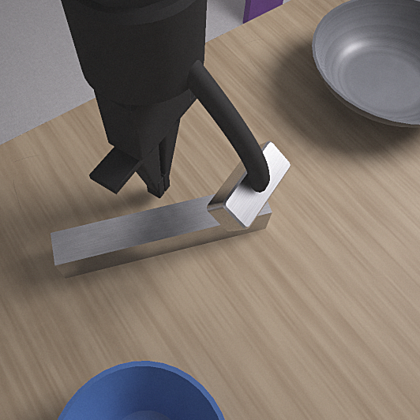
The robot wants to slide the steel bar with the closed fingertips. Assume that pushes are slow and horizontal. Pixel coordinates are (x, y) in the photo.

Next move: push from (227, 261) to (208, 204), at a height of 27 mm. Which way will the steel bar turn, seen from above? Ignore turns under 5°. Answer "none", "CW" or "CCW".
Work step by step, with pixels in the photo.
In the photo, it goes mostly up.
The center of mass is at (163, 230). Projected to the push's height, it's at (162, 225).
The push's line passes right of the center of mass.
Pushing up, right of the center of mass, turns it counterclockwise.
Answer: CCW
